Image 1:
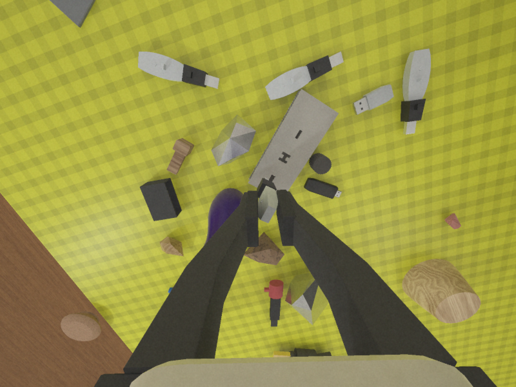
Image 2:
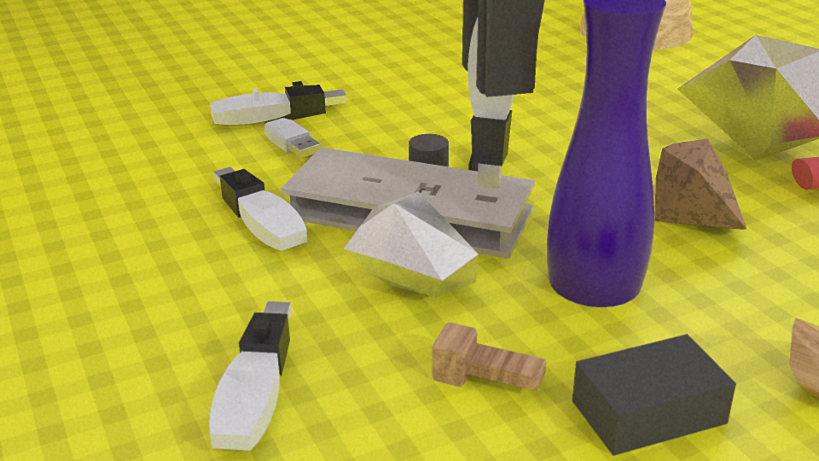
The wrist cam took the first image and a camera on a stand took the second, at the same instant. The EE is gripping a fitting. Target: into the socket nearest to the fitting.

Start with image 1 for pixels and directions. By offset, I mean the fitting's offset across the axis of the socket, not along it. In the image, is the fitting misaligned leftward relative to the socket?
Yes
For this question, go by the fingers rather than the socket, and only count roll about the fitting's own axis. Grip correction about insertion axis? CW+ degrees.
-27.1°
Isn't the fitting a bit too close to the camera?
Yes
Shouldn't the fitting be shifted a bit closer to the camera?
No
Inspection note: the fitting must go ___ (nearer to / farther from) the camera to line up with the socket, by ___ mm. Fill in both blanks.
Farther from, 2 mm
